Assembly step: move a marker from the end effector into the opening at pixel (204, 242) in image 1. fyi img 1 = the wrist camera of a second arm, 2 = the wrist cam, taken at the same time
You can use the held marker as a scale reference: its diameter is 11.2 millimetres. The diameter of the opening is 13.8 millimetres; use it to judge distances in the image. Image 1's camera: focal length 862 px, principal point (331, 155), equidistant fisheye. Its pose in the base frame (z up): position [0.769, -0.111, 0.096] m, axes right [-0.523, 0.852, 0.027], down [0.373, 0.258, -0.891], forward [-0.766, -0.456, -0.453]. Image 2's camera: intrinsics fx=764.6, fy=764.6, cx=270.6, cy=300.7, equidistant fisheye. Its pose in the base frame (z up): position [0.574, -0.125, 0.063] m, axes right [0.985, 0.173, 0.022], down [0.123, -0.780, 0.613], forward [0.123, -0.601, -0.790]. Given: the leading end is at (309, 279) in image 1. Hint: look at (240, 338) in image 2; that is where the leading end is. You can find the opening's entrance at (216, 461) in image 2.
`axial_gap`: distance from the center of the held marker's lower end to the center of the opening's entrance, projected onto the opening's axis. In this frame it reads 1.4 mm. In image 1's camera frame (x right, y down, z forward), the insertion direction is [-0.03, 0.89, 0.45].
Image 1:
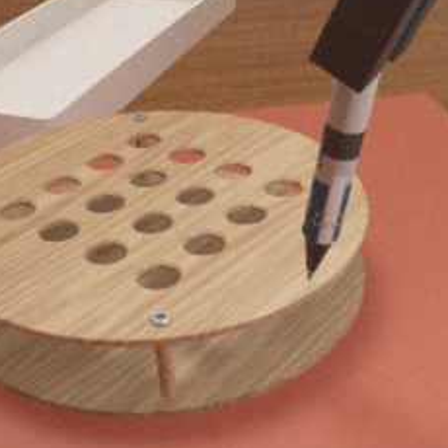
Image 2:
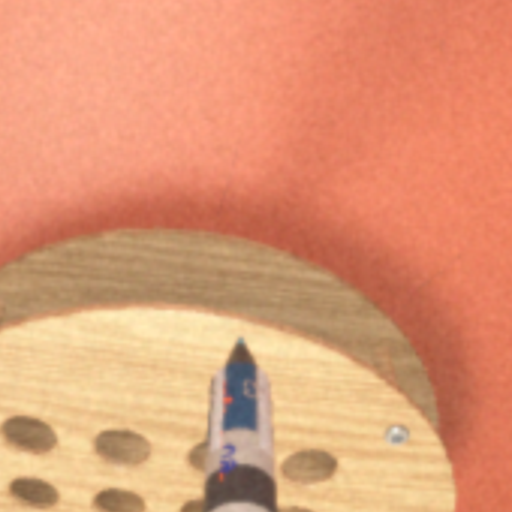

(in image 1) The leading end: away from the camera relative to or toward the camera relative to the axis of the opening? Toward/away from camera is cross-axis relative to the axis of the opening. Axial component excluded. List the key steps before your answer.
Image 1: leading end at (309, 279), opening at (204, 242)
Image 2: leading end at (240, 338), opening at (216, 461)
Let g be the gap along the axis, d the offset away from image 1's camera, and s the offset to the right in image 1
s ≈ 32.7 mm
In image 1 it looks -13.0 mm out along the axis: 0.84 g + 0.54 d - 0.04 s = -13.0
In image 2 it looks 3.9 mm across the axis (right is positive): -0.86 d - 0.51 s = 3.9
Solving: g = 1.5 mm, d = -23.9 mm
Answer: toward
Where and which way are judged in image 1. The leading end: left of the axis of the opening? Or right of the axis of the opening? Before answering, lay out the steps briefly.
Leading end at (309, 279), opening at (204, 242)
Gap along the axis ≈ 1.4 mm
Pushed straight in, it lands at (308, 283)
Its miss has a component of 103.9 px right
Scale that way ≈ 3.18 px/mm
Offset = 103.9 / 3.18 = 32.7 mm
Answer: right
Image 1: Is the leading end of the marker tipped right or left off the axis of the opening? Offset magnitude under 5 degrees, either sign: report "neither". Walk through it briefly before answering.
Leading end at (309, 279)
50 mm back along its center line: (342, 139)
If it were straight, that would be at (311, 129)
The difference has a component of 29.4 px right
At about 3.65 px/mm, that's 29.4 / 3.65 = 8.1 mm
Its back end leans asin(8.1 / 50) = 9° that way, so its leading end points left
Answer: left
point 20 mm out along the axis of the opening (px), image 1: (201, 188)
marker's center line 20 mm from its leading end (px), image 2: (240, 393)
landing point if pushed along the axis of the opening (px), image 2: (240, 334)
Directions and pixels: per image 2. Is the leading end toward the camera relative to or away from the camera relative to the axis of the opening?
toward
